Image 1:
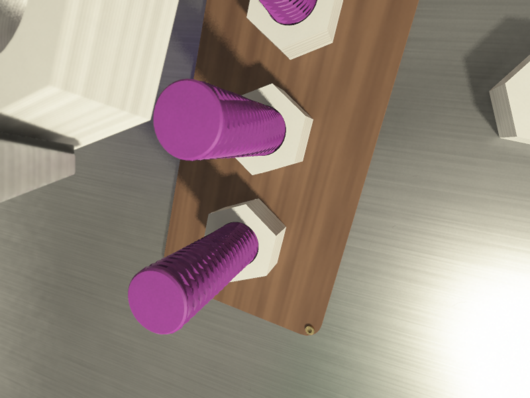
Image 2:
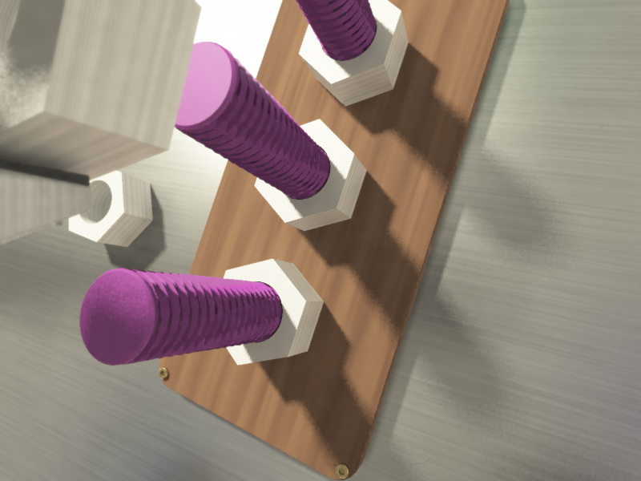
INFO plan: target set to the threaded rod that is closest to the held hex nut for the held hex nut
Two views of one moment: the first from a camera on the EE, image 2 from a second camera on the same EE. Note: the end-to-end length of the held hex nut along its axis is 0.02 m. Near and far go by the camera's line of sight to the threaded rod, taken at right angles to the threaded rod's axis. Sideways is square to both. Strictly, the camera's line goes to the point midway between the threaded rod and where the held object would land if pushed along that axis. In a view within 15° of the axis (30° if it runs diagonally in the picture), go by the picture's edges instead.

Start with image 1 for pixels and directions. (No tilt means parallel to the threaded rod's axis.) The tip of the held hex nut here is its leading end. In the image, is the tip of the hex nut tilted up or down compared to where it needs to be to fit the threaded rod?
down
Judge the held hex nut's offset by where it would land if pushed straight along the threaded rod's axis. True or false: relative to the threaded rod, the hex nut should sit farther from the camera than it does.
False
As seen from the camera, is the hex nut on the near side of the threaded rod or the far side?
far
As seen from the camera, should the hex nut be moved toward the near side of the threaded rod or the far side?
near
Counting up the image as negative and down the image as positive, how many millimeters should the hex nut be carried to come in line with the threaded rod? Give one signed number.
+11.0 mm
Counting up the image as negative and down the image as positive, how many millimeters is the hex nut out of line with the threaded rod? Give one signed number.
-11.0 mm
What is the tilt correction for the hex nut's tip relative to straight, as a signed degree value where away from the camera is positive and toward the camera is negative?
+4°
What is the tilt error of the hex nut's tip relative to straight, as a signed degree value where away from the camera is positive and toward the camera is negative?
-4°
